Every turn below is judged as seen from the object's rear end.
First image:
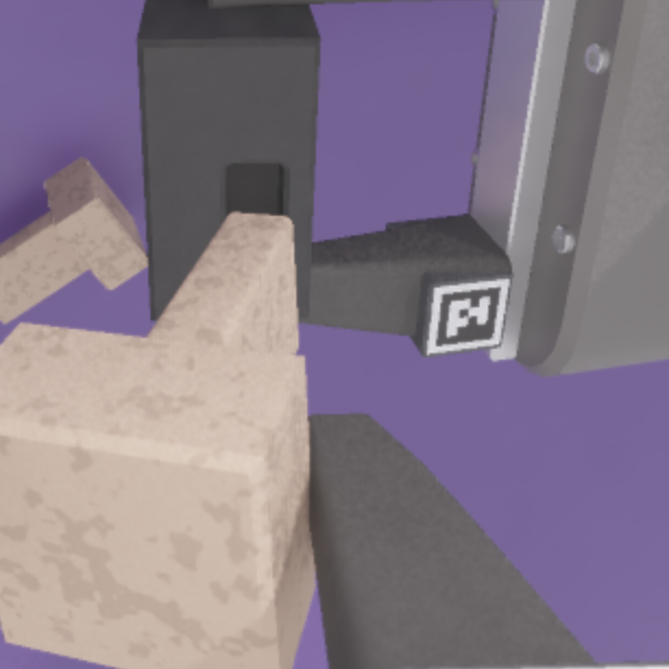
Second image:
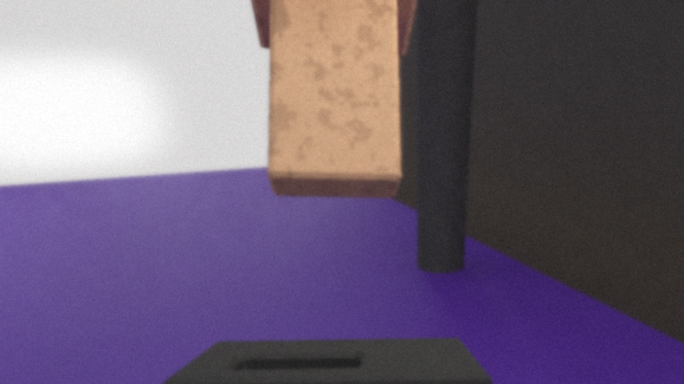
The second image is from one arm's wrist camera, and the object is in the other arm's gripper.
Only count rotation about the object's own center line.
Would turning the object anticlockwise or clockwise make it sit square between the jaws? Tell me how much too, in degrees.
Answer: clockwise, 4°
